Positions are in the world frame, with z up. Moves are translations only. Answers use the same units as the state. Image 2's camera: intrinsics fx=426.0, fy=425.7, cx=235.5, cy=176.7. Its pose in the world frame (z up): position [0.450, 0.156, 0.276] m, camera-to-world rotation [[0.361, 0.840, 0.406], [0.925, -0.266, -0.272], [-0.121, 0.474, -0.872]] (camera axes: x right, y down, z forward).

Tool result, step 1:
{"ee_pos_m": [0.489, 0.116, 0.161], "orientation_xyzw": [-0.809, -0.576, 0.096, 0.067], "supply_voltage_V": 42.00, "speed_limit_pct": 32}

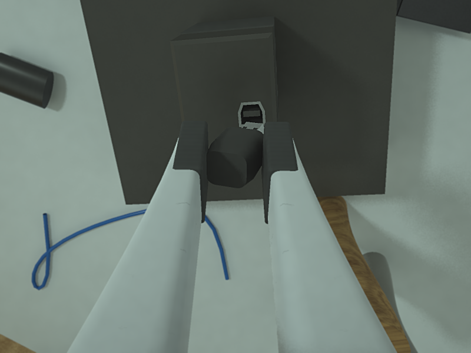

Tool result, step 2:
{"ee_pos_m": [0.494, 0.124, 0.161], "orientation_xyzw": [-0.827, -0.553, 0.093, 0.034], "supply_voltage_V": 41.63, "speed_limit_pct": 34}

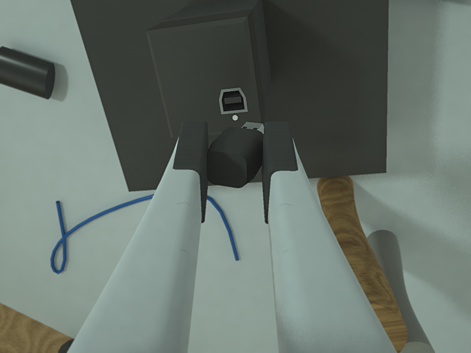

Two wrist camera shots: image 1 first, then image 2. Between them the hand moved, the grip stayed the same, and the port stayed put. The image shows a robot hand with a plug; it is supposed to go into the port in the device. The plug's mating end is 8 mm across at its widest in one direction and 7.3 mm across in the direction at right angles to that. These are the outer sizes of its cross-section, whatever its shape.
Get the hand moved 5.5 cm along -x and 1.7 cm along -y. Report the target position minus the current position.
[-0.055, -0.017, 0.000]
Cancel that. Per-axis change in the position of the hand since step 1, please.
[0.005, 0.008, 0.000]
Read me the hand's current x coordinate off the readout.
0.494
